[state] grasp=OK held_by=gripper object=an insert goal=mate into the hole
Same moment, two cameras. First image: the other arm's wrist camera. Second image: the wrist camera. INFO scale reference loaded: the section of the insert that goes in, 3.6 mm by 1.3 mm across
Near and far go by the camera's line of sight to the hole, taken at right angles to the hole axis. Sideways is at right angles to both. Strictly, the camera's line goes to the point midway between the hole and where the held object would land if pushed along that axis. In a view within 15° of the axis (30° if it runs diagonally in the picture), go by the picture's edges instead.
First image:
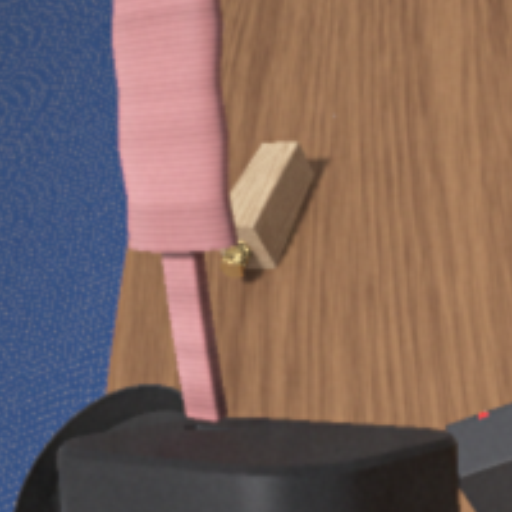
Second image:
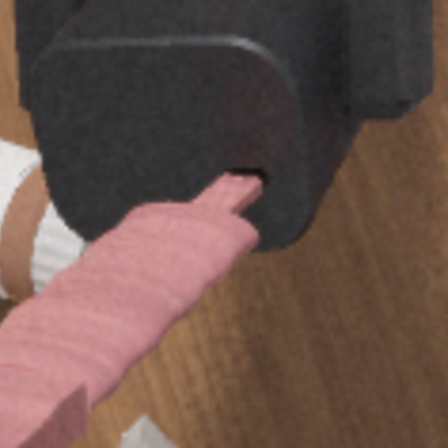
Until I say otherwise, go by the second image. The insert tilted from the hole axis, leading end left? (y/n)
No
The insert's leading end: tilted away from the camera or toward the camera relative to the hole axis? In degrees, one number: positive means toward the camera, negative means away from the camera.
-10.4
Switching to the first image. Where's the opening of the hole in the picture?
(207, 428)
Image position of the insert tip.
(207, 416)
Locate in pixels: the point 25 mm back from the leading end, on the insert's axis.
(166, 47)
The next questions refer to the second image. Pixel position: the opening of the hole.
(245, 178)
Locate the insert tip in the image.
(242, 183)
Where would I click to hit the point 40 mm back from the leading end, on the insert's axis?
(39, 371)
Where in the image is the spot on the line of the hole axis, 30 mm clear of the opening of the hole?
(122, 393)
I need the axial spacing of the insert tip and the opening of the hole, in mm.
0.8 mm
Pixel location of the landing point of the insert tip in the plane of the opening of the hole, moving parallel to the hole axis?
(245, 178)
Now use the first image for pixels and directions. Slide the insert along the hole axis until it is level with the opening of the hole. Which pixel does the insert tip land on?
(207, 427)
